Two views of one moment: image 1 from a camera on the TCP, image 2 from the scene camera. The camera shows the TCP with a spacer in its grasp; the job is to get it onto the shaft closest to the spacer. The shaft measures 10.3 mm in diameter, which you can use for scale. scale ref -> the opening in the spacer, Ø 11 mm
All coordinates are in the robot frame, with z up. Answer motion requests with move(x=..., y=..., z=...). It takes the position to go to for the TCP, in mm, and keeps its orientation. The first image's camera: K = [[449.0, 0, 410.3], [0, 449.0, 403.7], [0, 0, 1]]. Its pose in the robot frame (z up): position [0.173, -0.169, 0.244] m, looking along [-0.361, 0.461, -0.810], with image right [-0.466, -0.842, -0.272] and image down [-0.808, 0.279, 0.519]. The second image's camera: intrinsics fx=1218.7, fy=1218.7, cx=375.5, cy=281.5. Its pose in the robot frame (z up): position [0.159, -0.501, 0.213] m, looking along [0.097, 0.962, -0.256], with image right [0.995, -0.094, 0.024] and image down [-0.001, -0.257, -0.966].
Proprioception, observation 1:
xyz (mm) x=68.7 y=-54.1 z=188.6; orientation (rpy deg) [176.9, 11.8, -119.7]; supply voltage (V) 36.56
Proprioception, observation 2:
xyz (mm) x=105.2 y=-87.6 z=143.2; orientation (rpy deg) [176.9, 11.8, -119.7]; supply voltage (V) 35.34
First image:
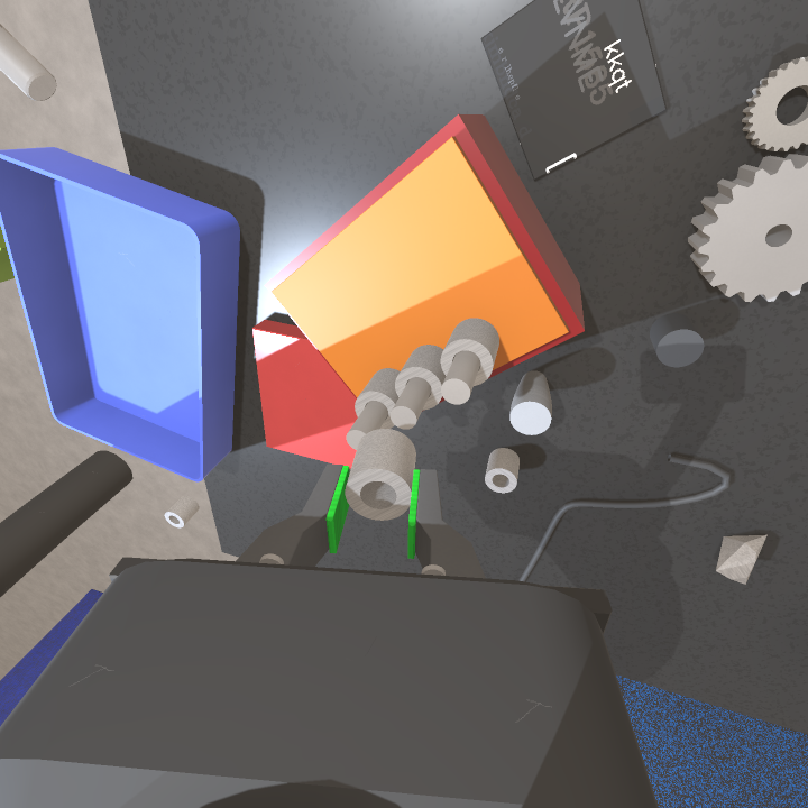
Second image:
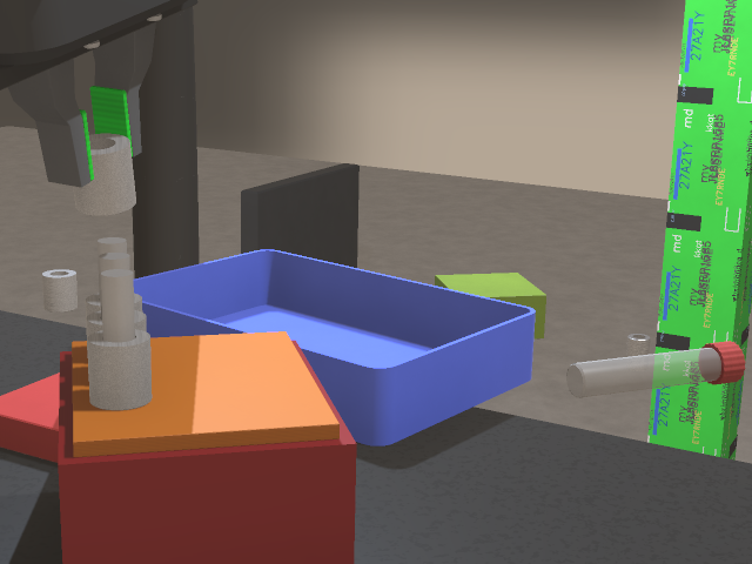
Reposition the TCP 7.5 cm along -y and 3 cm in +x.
move(x=135.2, y=-162.6, z=143.2)
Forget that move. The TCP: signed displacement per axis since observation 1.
x=36.5 y=-33.5 z=-45.4
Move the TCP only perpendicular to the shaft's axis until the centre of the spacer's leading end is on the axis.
move(x=107.6, y=-89.8, z=143.2)
